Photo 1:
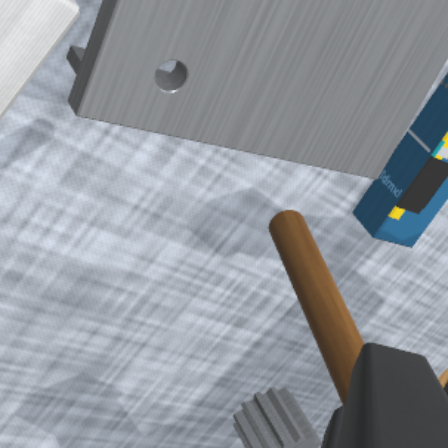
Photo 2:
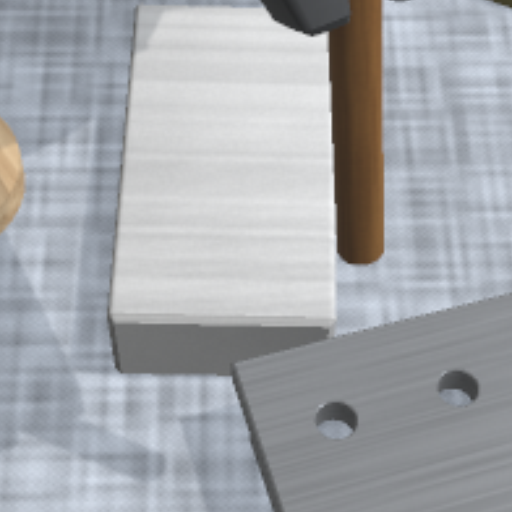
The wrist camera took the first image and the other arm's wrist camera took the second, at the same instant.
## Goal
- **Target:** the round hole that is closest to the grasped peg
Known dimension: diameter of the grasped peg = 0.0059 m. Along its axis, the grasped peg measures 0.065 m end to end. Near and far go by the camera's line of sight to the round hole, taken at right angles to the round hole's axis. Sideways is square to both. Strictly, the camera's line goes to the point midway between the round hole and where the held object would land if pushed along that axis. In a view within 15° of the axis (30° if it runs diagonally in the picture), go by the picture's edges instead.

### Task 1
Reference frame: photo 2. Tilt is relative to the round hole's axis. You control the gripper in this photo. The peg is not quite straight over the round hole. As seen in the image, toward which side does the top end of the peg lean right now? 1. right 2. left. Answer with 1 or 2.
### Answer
2
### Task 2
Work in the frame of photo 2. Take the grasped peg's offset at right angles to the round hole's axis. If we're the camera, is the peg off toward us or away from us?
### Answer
toward us
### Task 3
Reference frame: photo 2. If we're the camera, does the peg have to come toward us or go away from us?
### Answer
away from us
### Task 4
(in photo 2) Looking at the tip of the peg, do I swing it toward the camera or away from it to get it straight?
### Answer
Away
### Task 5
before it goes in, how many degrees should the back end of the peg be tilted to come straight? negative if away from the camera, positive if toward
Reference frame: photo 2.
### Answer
+10°
